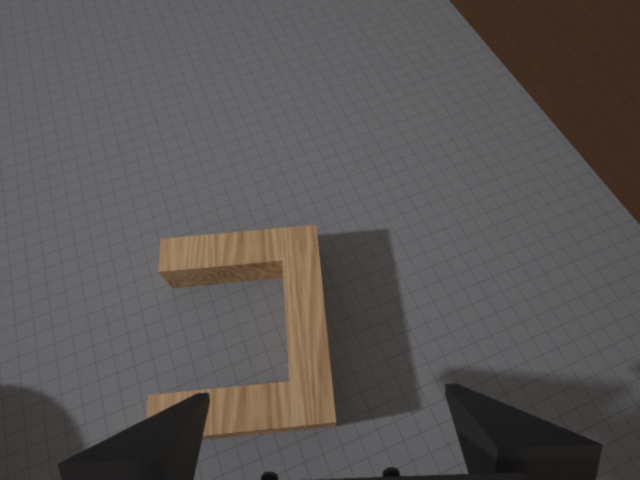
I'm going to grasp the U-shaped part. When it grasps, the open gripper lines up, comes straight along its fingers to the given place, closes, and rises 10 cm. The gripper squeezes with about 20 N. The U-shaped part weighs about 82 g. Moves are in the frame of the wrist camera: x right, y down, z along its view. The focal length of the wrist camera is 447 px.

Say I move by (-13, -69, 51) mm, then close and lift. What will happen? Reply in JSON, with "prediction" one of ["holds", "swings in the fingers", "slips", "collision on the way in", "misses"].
{"prediction": "misses"}

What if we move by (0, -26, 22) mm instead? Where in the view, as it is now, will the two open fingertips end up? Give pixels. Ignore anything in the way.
(221, 323) and (431, 315)

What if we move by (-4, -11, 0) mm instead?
(199, 369) and (434, 361)
